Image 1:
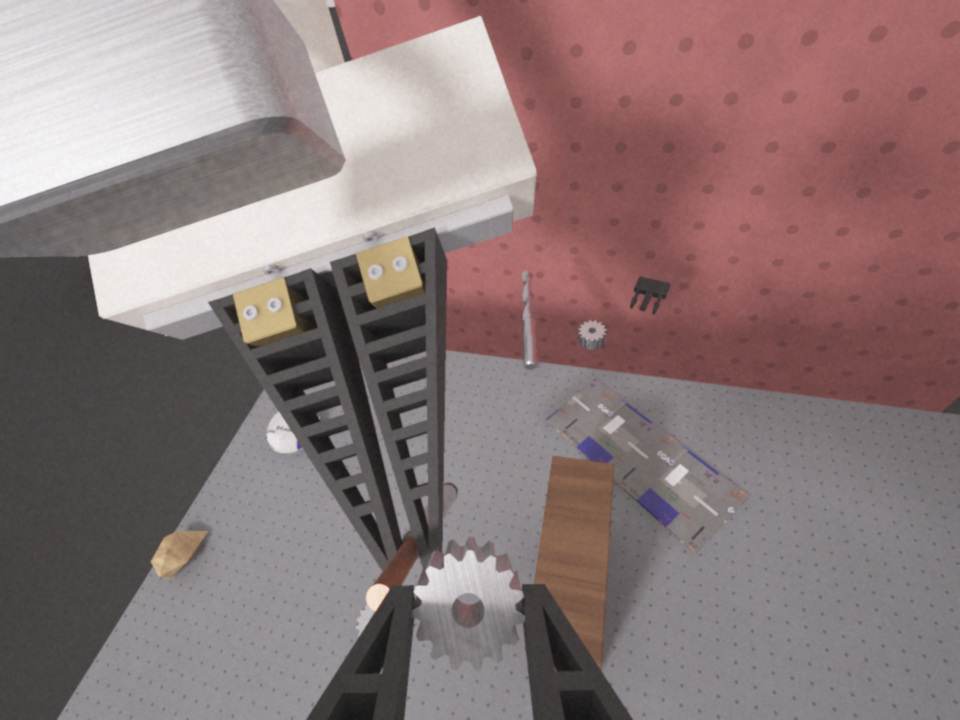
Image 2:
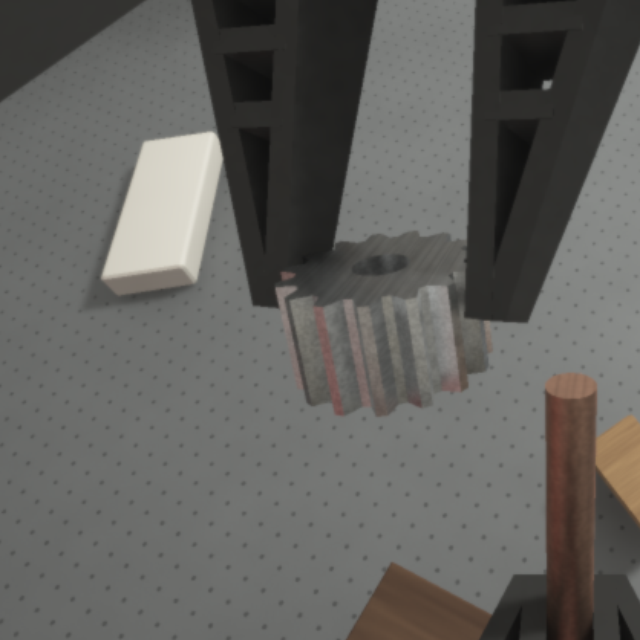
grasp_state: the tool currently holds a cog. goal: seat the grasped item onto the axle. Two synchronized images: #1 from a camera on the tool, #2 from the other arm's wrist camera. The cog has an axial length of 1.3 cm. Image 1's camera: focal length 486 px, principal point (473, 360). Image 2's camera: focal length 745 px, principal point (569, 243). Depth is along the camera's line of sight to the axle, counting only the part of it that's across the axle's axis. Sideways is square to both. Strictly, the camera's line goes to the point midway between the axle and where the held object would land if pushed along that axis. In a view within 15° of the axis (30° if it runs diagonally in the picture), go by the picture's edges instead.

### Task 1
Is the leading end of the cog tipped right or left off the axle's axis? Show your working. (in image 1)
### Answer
Leading end at (469, 589)
10 mm back along its center line: (468, 604)
If it were straight, that would be at (465, 607)
The difference has a component of 1.6 px right
At about 4.81 px/mm, that's 1.6 / 4.81 = 0.3 mm
Its tail end leans asin(0.3 / 10) = 2° that way, so its leading end points left
Final answer: left
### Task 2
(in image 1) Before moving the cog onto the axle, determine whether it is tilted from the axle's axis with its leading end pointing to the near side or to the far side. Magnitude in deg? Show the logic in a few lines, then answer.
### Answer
Leading end at (469, 589)
10 mm back along its center line: (468, 604)
If it were straight, that would be at (465, 607)
The difference has a component of 3.1 px to the near side
At about 4.85 px/mm, that's 3.1 / 4.85 = 0.6 mm
Its tail end leans asin(0.6 / 10) = 3° that way, so its leading end points to the far side
Final answer: 3° to the far side
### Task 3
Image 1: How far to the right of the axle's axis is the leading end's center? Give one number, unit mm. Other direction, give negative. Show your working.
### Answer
Leading end at (469, 589), axle at (379, 598)
Gap along the axis ≈ 1.0 mm
Pushed straight on, it lands at (469, 587)
Its miss has a component of 78.8 px right
Scale that way ≈ 4.28 px/mm
Offset = 78.8 / 4.28 = 18.4 mm
Final answer: 18.4
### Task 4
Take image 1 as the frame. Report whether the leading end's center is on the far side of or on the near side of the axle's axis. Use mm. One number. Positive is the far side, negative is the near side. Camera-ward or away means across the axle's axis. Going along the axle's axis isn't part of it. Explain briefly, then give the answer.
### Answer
Image 1: leading end at (469, 589), axle at (379, 598)
Image 2: leading end at (397, 363), axle at (571, 385)
Let g be the gap along the axis, d the offset away from image 1's camera, and s the offset to the right in image 1
s ≈ 18.4 mm
In image 1 it looks -12.5 mm out along the axis: 0.42 g + 0.89 d - 0.15 s = -12.5
In image 2 it looks 2.6 mm out along the axis: 0.87 g + 0.37 d + 0.32 s = 2.6
Solving: g = 1.1 mm, d = -11.5 mm
Final answer: -11.5
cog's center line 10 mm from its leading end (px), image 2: (385, 288)
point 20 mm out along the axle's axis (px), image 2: (572, 224)
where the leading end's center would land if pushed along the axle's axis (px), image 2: (397, 370)
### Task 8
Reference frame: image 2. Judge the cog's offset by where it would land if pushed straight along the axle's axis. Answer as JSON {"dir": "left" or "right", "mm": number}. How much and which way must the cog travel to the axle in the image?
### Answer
{"dir": "right", "mm": 20.7}
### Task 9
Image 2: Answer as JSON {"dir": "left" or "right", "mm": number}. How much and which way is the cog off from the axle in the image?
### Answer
{"dir": "left", "mm": 20.7}
